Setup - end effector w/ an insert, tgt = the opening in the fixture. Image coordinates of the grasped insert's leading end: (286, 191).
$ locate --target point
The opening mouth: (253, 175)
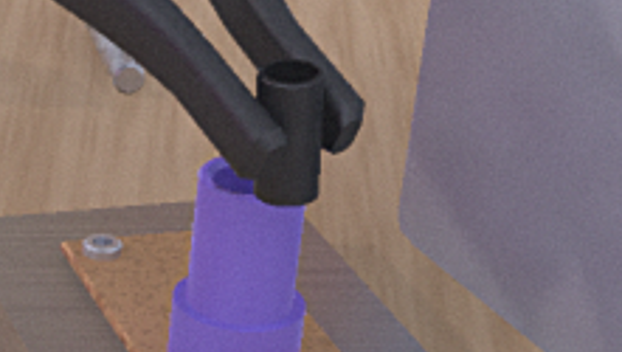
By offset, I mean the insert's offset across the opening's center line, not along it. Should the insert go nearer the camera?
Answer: No
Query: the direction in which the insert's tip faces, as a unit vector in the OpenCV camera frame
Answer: [0.05, 0.86, 0.51]
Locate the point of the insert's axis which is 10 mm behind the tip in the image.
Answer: (288, 127)
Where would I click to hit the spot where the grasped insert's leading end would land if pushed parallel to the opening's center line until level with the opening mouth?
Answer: (281, 226)
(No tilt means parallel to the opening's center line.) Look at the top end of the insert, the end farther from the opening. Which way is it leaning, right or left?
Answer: Left
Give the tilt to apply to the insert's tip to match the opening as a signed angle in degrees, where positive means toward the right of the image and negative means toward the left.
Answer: -4°
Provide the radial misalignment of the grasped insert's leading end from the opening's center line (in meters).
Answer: 0.0169
